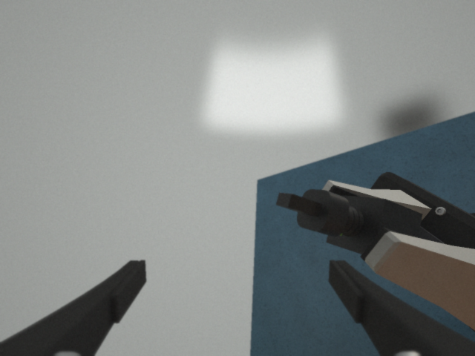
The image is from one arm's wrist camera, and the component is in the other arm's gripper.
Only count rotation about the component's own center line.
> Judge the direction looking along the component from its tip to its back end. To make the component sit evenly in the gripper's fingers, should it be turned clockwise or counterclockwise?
clockwise
